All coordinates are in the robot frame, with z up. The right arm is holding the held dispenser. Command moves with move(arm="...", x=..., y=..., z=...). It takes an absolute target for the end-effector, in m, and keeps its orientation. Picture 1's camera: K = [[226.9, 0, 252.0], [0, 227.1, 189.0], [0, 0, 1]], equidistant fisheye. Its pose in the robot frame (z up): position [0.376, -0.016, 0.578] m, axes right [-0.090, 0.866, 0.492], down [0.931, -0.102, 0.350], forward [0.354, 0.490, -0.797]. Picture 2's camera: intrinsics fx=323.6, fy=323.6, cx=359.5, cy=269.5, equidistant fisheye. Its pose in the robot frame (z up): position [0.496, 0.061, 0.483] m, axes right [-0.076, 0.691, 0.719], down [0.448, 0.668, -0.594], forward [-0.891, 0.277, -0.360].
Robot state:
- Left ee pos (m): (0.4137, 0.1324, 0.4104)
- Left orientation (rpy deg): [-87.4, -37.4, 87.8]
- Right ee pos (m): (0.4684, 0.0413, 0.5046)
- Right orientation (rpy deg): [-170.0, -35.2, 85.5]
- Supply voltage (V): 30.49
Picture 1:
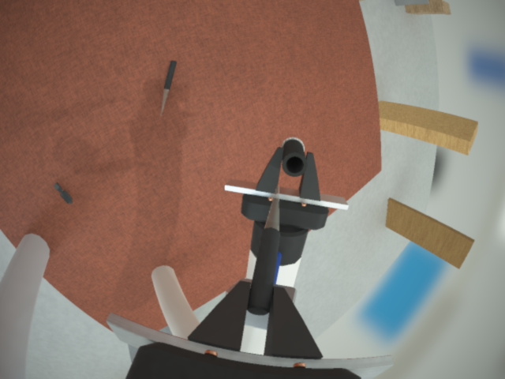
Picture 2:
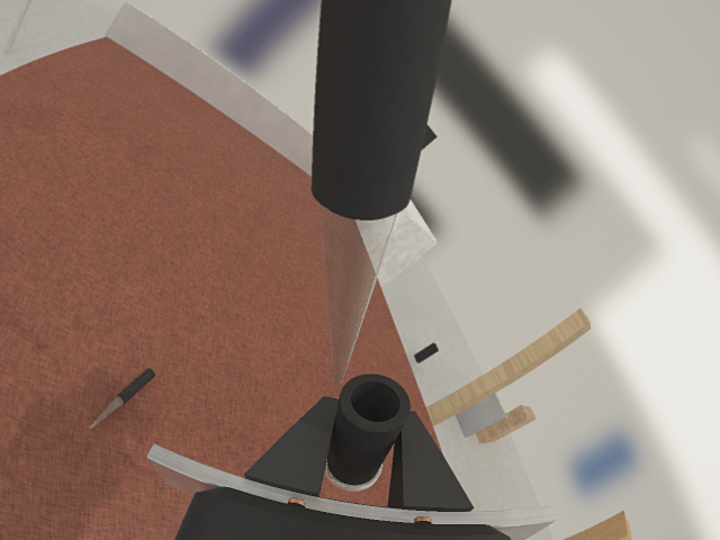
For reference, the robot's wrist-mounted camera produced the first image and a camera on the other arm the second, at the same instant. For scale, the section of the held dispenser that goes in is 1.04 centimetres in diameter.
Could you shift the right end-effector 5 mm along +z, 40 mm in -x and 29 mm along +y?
move(arm="right", x=0.4284, y=0.0703, z=0.5096)
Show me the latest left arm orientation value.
[-87.4, -37.4, 87.8]
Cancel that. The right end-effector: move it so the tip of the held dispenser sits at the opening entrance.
move(arm="right", x=0.4533, y=0.0658, z=0.4943)
